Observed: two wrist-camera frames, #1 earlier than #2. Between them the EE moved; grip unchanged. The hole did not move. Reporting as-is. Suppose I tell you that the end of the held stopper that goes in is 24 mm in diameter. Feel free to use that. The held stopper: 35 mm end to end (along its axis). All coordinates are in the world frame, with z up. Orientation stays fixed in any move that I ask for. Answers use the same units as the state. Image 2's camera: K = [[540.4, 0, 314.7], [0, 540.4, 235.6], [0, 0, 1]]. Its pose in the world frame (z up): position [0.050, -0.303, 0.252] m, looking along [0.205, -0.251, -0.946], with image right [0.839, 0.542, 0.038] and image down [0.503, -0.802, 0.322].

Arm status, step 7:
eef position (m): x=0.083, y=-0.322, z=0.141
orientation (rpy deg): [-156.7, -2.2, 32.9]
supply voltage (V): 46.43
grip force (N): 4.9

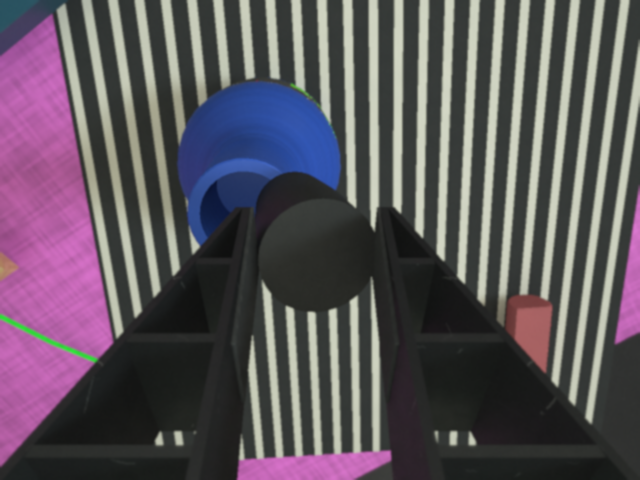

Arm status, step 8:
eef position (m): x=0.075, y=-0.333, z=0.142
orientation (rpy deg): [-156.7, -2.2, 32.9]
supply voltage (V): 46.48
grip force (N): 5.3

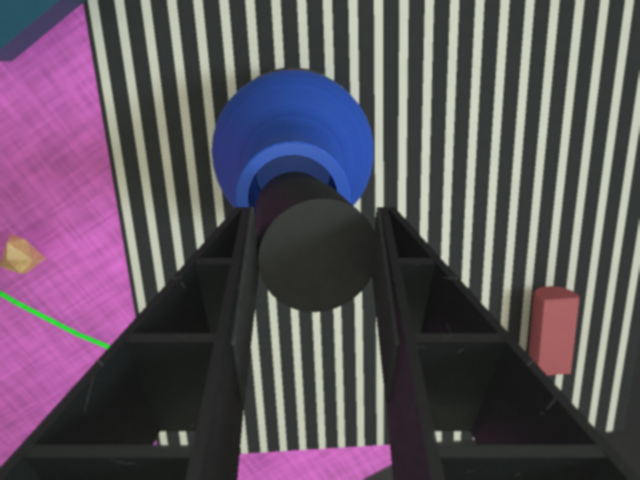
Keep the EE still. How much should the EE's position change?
x=0.000, y=0.000, z=0.000
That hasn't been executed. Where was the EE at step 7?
x=0.083, y=-0.322, z=0.141
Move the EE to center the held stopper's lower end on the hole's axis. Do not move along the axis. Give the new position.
x=0.074, y=-0.332, z=0.142
